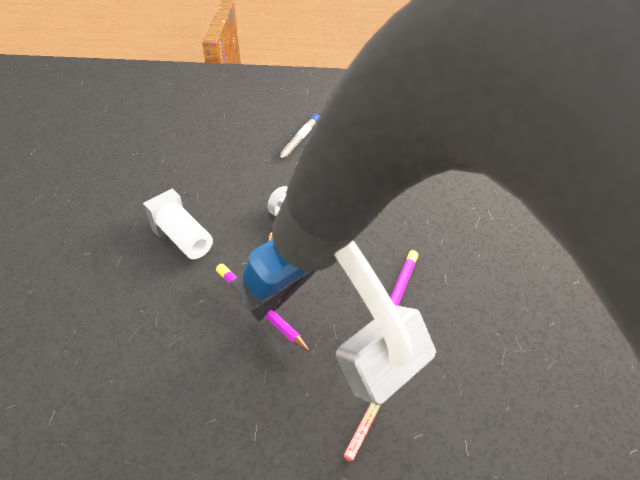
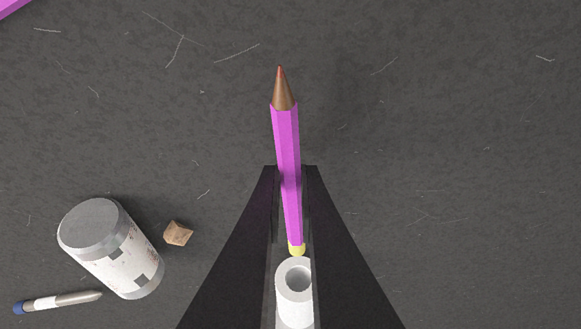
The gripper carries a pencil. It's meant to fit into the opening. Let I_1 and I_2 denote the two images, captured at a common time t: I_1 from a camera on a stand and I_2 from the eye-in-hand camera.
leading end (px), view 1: (219, 267)
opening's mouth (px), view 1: (199, 246)
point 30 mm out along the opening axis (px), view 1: (216, 263)
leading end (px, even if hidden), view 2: (297, 249)
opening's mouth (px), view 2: (298, 278)
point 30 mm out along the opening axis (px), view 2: (298, 258)
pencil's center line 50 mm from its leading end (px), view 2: (292, 201)
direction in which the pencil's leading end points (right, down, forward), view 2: [0.06, 0.63, 0.77]
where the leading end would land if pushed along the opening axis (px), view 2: (297, 272)
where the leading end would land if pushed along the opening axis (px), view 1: (200, 248)

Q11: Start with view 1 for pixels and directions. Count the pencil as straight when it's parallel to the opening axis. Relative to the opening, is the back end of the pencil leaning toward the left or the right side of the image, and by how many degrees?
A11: Toward the right side, 2.2 degrees

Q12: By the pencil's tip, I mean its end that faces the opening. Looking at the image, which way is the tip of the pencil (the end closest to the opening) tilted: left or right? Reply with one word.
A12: left

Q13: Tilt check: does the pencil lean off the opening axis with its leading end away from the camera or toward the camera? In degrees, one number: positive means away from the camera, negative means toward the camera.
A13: -1.4

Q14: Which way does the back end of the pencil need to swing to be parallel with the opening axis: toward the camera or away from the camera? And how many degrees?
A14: toward, 1.4 degrees

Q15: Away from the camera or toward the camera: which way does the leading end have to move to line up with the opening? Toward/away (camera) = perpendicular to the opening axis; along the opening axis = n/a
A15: toward

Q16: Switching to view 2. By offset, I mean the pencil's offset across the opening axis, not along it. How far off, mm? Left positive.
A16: 1 mm
